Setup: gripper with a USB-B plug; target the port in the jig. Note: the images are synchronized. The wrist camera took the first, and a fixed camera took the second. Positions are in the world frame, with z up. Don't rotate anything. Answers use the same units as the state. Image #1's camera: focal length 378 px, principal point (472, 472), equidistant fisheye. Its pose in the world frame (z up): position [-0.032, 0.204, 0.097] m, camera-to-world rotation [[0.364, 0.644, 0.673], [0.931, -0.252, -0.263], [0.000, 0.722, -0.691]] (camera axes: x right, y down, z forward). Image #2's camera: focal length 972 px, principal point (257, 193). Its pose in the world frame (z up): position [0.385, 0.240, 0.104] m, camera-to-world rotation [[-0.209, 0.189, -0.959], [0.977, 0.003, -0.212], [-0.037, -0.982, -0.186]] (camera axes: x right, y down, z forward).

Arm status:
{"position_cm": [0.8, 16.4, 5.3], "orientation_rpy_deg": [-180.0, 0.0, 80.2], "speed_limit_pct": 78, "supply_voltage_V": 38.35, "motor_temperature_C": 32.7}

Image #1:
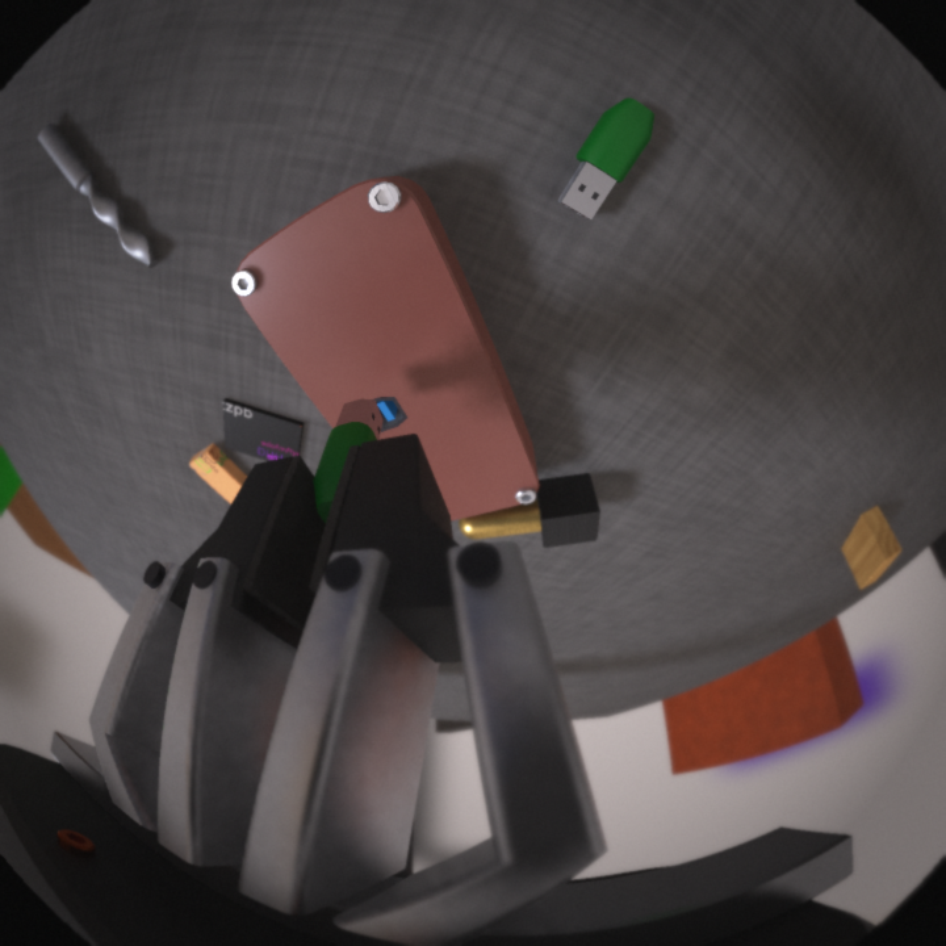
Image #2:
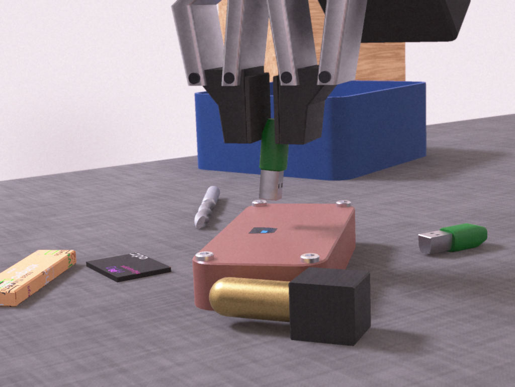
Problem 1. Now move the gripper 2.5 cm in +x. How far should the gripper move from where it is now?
[2.5, 0.0, 0.0]
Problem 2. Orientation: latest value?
[-180.0, 0.0, 80.2]
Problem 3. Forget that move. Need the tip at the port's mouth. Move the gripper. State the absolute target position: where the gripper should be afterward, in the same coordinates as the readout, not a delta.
[1.7, 16.2, 4.2]
